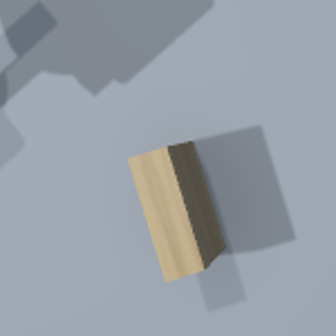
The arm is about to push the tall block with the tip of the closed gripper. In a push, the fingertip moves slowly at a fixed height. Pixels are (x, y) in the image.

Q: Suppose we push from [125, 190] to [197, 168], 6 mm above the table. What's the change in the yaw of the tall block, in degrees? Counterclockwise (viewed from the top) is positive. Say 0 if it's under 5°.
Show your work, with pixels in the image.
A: In the image, it goes mostly right.
The center of mass is at [180, 206]. Projected to the push's height, it's at [191, 200].
The push's line passes above the center of mass.
Pushing right, above the center of mass, turns it clockwise.
Answer: -38
